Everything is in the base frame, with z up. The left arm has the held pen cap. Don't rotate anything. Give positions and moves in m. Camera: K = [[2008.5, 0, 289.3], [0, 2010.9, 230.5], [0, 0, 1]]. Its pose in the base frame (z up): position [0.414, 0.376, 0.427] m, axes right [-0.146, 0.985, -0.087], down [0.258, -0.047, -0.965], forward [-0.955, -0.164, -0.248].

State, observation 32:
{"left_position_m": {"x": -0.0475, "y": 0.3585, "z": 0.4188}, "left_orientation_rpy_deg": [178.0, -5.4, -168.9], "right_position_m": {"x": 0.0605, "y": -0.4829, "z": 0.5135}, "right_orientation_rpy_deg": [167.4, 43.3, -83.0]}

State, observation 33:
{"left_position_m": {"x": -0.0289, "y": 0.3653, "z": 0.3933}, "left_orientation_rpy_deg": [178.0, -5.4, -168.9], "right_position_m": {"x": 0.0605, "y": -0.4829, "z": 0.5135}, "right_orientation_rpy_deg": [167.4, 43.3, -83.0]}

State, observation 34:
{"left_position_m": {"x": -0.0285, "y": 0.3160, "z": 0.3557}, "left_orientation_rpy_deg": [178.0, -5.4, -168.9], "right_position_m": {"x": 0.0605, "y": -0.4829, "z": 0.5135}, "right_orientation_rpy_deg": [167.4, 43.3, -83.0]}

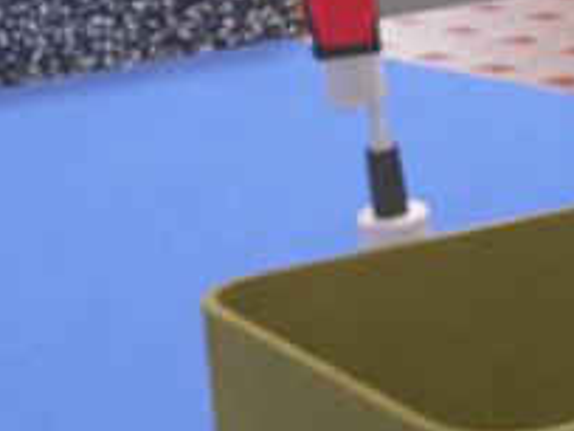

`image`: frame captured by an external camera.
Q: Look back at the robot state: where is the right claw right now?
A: {"x": 0.0605, "y": -0.4829, "z": 0.5135}

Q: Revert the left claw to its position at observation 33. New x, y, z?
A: {"x": -0.0289, "y": 0.3653, "z": 0.3933}
